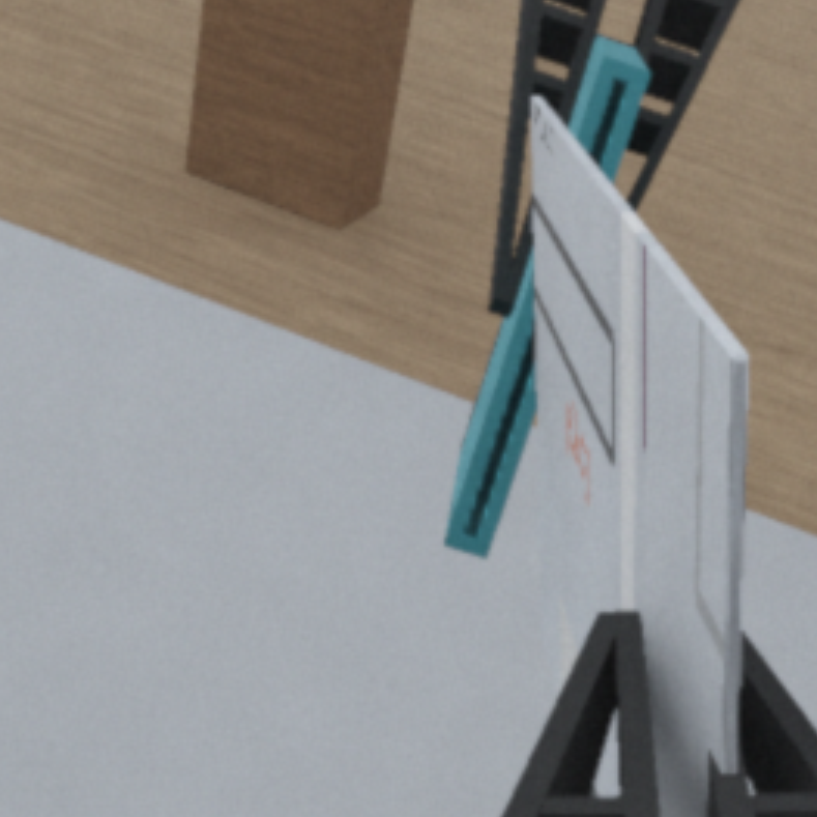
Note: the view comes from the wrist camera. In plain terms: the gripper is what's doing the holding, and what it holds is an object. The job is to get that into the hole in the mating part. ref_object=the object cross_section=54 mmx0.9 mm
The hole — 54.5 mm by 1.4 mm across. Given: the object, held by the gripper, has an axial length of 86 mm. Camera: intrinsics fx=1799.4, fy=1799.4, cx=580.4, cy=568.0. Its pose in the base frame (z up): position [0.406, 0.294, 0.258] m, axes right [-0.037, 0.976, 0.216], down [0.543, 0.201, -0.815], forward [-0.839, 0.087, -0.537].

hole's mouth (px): (542, 319)
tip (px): (540, 381)
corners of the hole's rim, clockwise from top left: (612, 88), (624, 92), (478, 531), (466, 528)
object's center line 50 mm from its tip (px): (621, 582)
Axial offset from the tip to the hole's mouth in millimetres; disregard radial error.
Unclear from nearly end-on: roughly 12 to 34 mm. A look from the side would help.
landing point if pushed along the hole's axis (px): (542, 317)
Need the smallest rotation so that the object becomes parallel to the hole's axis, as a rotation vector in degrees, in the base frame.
[2, -1, -7]
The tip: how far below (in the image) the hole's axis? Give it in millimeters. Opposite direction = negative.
-0.2
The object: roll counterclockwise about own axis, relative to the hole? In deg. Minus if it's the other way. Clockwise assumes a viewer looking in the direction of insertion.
19
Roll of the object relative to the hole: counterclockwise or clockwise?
counterclockwise
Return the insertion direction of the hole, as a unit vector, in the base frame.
[-0.97, 0.00, -0.23]
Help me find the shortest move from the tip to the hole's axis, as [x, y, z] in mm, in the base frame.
[0.0, 0.0, -0.2]
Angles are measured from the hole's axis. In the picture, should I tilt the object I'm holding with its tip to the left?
No
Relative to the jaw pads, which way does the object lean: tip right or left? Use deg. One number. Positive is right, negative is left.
-8
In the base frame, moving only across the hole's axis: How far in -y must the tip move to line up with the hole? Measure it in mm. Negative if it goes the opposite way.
0.0
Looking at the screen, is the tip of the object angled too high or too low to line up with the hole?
Too high
